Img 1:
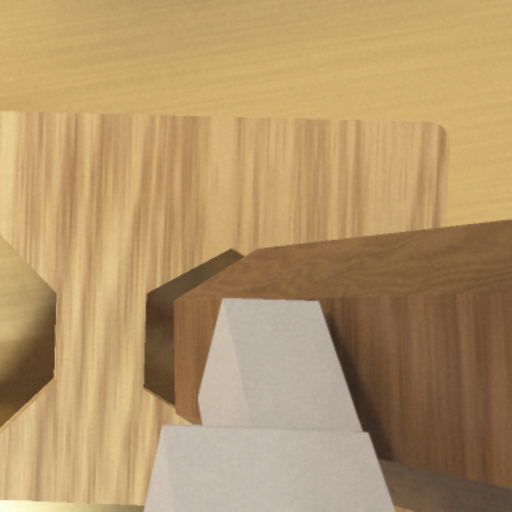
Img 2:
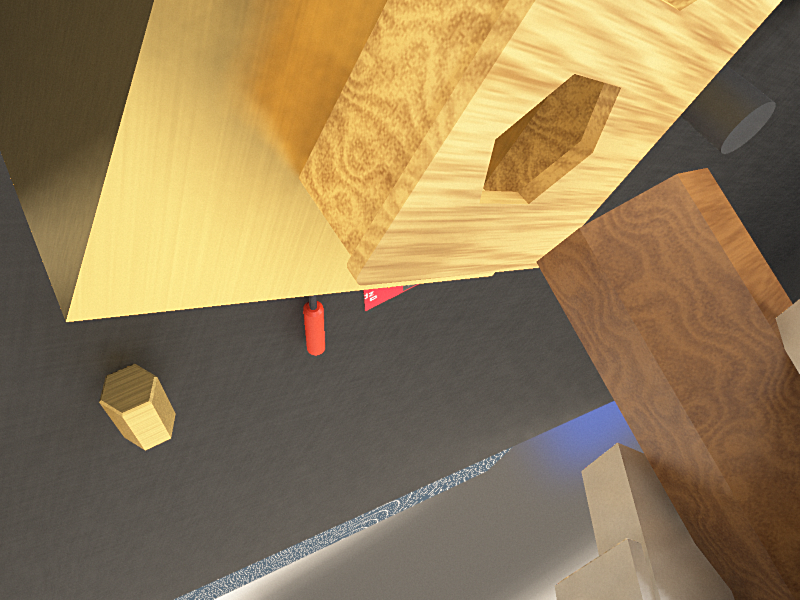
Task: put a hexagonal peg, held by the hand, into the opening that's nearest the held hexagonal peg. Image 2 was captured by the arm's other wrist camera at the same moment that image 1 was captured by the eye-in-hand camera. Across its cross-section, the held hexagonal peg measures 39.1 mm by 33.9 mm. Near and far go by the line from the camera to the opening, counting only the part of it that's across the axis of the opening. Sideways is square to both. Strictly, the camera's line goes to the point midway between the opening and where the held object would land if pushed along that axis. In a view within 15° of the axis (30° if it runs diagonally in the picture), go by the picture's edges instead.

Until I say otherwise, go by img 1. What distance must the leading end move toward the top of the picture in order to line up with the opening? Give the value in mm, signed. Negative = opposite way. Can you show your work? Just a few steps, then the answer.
Leading end at [260, 356], opening at [229, 344]
Gap along the axis ≈ 22.7 mm
Pushed straight in, it lands at [229, 336]
Its miss has a component of 8.2 px toward the top of the picture
Scale that way ≈ 4.88 px/mm
Offset = 8.2 / 4.88 = 1.7 mm
Answer: -1.7
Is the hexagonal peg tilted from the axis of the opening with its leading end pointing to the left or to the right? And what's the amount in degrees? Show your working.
Leading end at [260, 356]
50 mm back along its center line: [470, 374]
If it were straight, that would be at [368, 429]
The difference has a component of 109.7 px to the right
At about 7.85 px/mm, that's 109.7 / 7.85 = 14.0 mm
Its tail end leans asin(14.0 / 50) = 16° that way, so its leading end points to the left
Answer: Left, 16°
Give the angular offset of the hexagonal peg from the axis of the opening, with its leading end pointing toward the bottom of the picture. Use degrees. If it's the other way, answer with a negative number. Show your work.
Leading end at [260, 356]
50 mm back along its center line: [470, 374]
If it were straight, that would be at [368, 429]
The difference has a component of 51.6 px toward the top of the picture
At about 7.71 px/mm, that's 51.6 / 7.71 = 6.7 mm
Its tail end leans asin(6.7 / 50) = 8° that way, so its leading end points toward the bottom of the picture
Answer: +8
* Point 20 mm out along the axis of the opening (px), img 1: [255, 363]
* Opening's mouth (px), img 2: [548, 146]
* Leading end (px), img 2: [619, 216]
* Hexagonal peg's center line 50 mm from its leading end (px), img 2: [746, 431]
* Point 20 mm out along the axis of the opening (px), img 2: [607, 207]
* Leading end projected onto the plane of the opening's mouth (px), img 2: [552, 147]
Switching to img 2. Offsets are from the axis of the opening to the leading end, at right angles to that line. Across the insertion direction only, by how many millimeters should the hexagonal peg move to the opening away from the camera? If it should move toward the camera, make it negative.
-1.6 mm
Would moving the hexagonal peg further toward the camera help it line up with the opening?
Yes
